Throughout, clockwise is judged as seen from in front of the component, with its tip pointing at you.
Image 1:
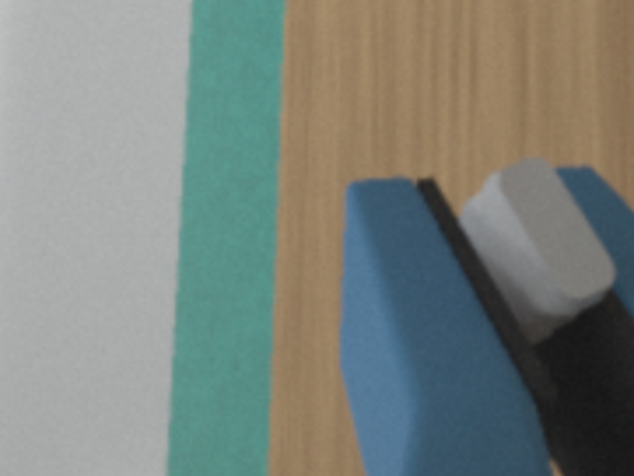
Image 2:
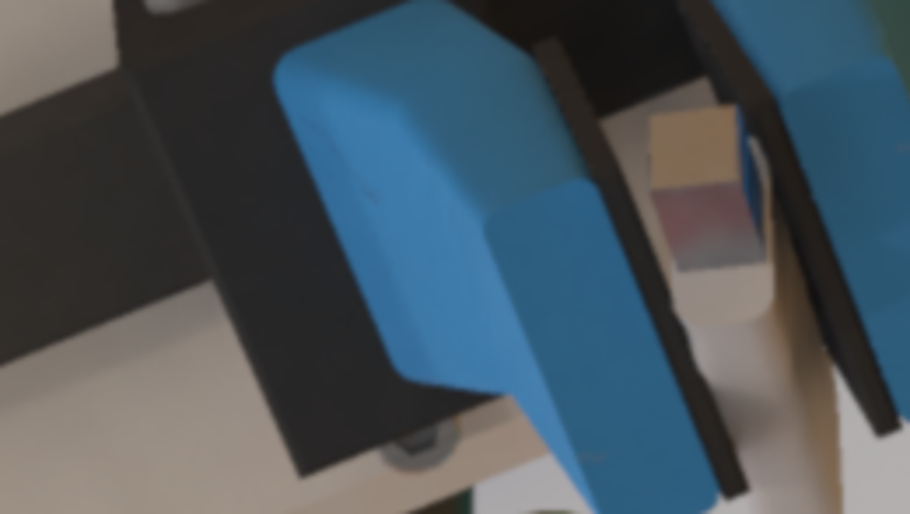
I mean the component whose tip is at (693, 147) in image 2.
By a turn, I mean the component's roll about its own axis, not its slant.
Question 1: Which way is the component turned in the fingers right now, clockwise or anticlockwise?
Clockwise

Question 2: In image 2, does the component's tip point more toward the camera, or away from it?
Toward
